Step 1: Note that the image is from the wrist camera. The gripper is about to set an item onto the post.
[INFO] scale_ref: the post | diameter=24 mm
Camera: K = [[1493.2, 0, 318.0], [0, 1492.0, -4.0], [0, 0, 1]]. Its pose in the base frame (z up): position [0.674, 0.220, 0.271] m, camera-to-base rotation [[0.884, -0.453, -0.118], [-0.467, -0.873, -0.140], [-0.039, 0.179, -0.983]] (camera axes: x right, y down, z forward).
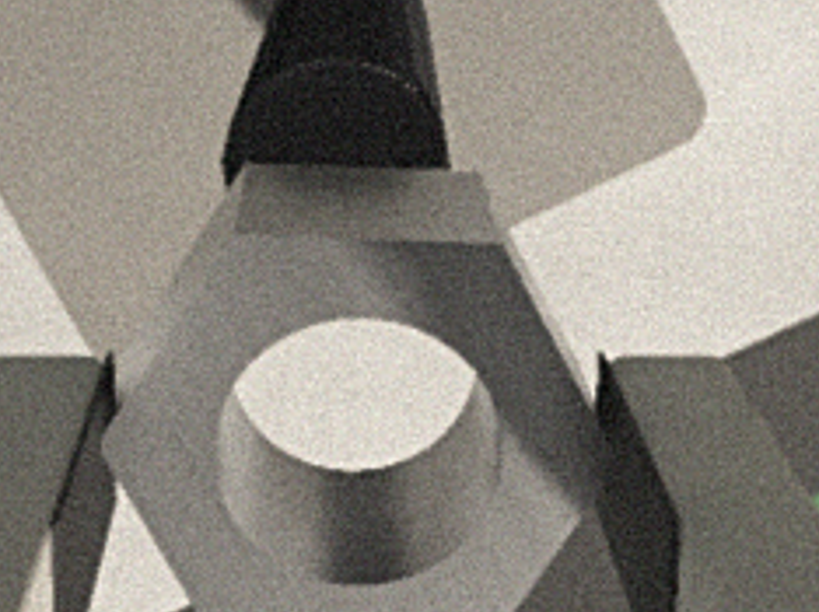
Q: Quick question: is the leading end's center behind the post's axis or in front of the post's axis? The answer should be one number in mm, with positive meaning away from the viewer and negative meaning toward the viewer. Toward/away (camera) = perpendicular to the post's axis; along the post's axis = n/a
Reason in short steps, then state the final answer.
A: Leading end at (353, 354), post at (335, 170)
Gap along the axis ≈ 9.7 mm
Pushed straight on, it lands at (354, 316)
Its miss has a component of 144.5 px away from the viewer
Scale that way ≈ 9.19 px/mm
Offset = 144.5 / 9.19 = 15.7 mm
Answer: 15.7
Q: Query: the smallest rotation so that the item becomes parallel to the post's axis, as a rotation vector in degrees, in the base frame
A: [-1, -2, 0]
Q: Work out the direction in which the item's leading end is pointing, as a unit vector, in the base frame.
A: [-0.03, 0.02, -1.00]
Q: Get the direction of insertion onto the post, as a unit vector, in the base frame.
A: [0.00, 0.00, -1.00]
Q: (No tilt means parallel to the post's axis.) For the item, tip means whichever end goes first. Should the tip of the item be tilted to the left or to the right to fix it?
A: The tip should be tilted to the right.
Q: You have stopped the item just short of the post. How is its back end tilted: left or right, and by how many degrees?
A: Right, 2°
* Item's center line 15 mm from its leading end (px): (357, 425)
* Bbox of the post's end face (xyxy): [230, 67, 441, 270]
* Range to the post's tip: 15.4 cm
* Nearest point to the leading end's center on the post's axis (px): (332, 199)
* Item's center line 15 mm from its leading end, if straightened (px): (350, 425)
